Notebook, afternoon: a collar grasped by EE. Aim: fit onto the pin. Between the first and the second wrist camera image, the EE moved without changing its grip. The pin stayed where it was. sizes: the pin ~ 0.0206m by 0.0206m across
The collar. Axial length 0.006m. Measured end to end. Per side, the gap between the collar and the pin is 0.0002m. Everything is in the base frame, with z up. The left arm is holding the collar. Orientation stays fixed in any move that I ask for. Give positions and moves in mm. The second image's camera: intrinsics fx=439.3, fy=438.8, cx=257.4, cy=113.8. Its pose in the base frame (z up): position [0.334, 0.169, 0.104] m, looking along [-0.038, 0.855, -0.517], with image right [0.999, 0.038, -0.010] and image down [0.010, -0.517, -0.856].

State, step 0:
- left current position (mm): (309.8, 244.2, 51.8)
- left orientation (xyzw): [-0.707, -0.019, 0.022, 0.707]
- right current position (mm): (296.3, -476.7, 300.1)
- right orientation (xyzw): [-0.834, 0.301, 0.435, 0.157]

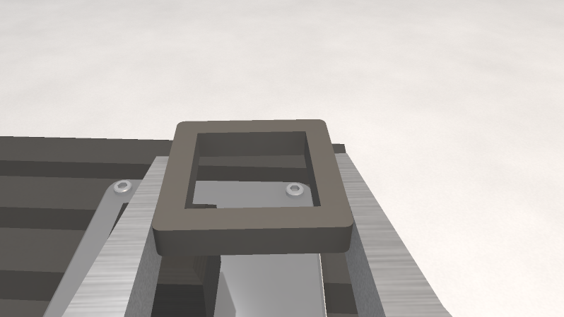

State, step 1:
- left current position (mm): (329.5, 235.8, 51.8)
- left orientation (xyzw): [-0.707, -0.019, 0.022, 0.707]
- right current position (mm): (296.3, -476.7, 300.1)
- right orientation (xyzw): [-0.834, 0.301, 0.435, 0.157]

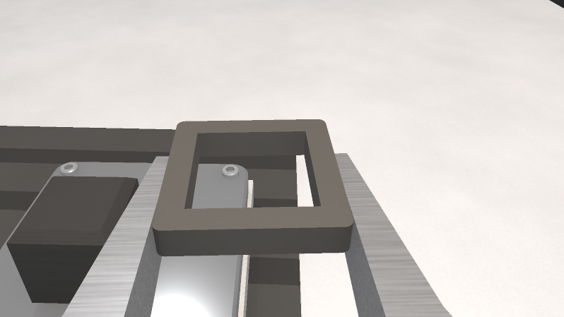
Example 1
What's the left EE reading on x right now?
329.5

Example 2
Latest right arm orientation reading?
[-0.834, 0.301, 0.435, 0.157]

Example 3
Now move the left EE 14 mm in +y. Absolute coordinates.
(329.5, 249.8, 51.8)
